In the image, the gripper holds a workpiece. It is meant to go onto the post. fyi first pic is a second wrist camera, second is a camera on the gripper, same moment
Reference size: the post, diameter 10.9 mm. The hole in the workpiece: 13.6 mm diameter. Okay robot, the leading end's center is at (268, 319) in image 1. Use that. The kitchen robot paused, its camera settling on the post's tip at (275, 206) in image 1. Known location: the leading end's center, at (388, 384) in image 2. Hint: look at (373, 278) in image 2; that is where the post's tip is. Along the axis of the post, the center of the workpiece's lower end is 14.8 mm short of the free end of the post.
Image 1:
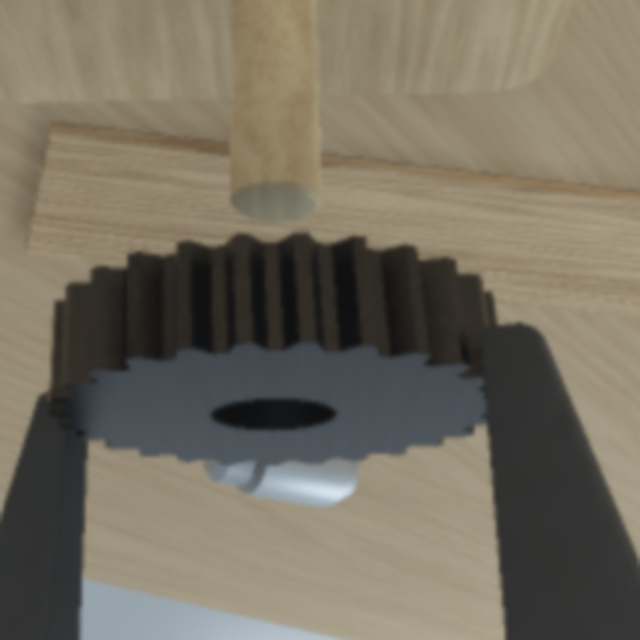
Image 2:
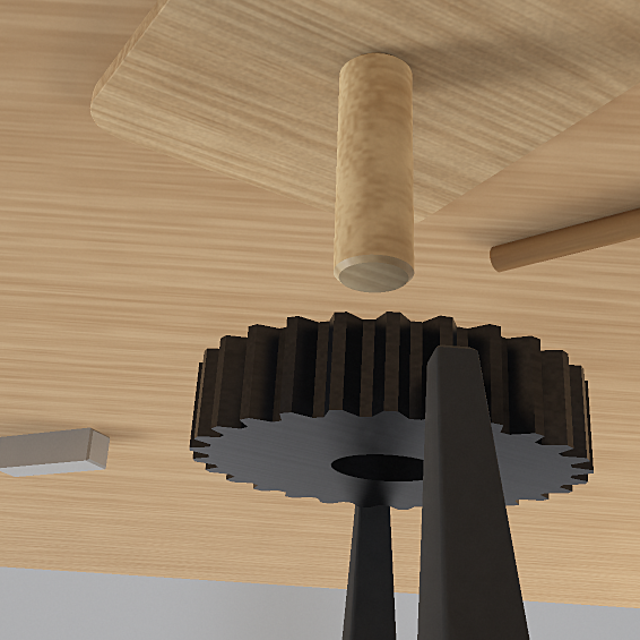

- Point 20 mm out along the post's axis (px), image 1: (277, 369)
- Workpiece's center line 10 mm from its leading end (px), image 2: (386, 462)
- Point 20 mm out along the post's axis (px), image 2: (372, 422)
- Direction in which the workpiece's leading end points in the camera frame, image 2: [0.08, -0.89, 0.44]
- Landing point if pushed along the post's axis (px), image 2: (388, 279)
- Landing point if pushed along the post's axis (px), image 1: (267, 199)

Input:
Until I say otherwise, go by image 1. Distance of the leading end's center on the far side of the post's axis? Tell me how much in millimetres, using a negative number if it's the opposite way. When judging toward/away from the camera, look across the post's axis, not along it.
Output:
-1.9

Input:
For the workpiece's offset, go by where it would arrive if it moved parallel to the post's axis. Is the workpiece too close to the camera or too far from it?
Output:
Too close

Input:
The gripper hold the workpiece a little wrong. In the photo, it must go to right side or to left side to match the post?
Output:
Right side

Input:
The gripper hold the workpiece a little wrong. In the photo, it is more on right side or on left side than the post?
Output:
Left side

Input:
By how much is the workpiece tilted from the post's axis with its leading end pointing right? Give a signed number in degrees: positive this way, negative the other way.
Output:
-2

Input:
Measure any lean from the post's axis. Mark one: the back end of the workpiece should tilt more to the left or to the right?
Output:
left

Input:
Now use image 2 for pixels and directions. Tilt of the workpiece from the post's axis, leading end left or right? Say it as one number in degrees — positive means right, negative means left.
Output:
+1
